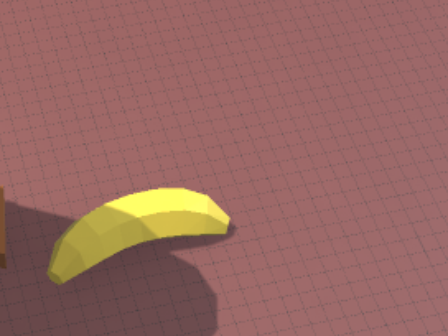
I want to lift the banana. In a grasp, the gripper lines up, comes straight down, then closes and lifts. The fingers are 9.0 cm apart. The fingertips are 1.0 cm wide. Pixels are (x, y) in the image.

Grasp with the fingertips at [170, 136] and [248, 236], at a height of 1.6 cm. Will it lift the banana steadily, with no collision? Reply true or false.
false
